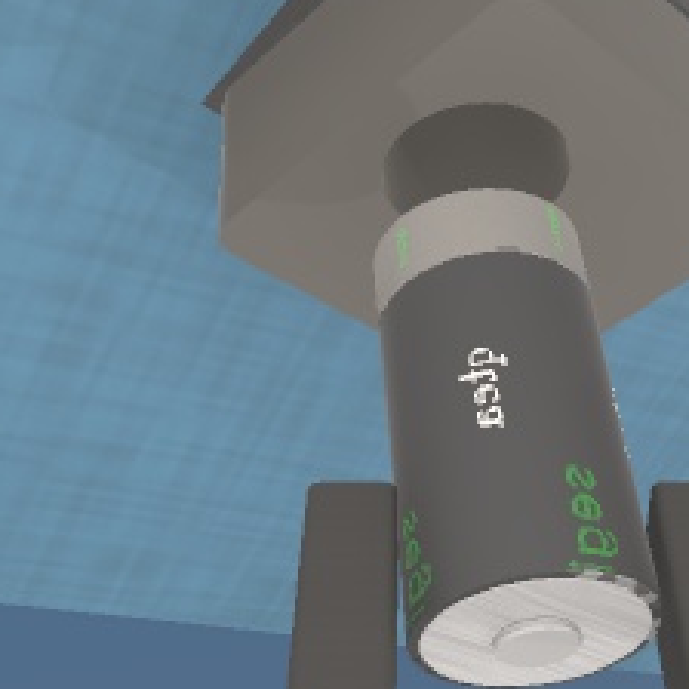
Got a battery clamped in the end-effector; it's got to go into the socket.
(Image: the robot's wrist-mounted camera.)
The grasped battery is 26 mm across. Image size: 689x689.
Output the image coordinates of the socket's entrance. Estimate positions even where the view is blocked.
x=476, y=172
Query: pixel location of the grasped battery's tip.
x=476, y=257
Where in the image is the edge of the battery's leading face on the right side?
x=578, y=241
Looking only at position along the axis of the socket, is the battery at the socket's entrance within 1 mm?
No
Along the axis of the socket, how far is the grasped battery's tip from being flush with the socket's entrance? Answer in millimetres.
19 mm
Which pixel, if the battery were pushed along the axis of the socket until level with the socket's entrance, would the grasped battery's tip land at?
x=461, y=151
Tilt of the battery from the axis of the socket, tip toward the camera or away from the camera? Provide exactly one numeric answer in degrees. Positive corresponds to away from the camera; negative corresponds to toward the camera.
0
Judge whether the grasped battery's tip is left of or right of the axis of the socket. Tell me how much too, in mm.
Left, 2 mm
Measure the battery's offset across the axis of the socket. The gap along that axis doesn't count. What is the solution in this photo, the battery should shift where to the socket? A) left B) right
B
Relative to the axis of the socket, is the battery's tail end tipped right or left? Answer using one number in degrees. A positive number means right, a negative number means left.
1
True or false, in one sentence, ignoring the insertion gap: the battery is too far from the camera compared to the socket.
False, it is not too far from the camera.
